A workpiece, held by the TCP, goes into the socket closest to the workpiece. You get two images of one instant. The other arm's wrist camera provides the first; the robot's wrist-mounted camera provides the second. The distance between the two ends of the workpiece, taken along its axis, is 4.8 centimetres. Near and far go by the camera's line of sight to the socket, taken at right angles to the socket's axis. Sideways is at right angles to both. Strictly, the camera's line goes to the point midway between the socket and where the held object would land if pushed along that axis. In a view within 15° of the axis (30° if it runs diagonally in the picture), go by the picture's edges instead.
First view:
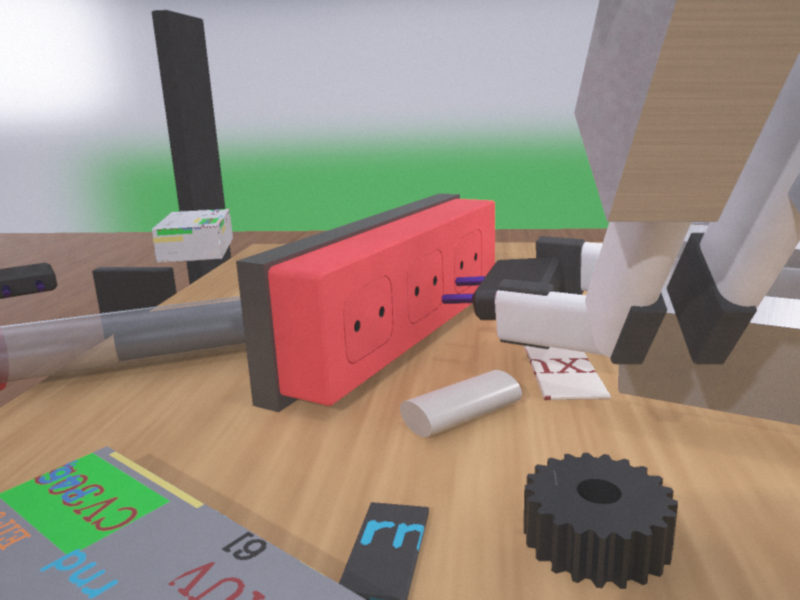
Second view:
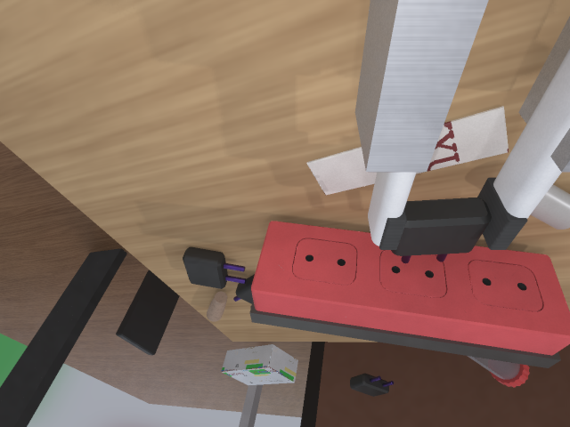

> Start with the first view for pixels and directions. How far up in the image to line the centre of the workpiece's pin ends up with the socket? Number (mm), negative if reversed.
1

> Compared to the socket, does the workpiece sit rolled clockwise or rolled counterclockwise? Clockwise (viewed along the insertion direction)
Counterclockwise

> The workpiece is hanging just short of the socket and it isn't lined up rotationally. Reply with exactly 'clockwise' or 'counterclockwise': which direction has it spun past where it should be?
counterclockwise

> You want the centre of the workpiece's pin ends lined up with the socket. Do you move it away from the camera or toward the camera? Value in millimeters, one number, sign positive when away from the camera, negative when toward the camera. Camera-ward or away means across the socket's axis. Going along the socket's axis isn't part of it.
2

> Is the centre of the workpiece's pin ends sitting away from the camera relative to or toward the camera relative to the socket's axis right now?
Toward

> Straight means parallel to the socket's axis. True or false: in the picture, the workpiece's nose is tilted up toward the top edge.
False

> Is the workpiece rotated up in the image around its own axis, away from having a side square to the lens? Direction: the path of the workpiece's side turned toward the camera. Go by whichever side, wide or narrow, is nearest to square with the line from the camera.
No

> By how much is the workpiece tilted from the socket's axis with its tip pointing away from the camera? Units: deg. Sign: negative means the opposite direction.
-2
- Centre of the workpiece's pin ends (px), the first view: [449, 290]
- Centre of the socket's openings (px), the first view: [426, 285]
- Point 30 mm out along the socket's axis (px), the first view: [485, 293]
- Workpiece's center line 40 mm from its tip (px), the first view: [535, 287]
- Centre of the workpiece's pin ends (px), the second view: [422, 259]
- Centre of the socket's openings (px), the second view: [412, 271]
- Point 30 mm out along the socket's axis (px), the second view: [426, 240]
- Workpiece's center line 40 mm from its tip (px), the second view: [439, 219]
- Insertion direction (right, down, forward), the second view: [0.00, 0.66, 0.75]
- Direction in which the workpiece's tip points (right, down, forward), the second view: [0.09, 0.57, 0.82]
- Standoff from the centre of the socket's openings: 13 mm
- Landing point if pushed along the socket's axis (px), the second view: [416, 272]
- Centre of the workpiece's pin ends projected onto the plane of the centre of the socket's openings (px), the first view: [423, 287]

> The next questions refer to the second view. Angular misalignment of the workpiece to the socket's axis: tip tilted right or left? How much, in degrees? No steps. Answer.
Right, 1 deg

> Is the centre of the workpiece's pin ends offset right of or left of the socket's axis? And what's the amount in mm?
Right, 2 mm

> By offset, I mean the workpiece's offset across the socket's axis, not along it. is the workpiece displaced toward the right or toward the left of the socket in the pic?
toward the right
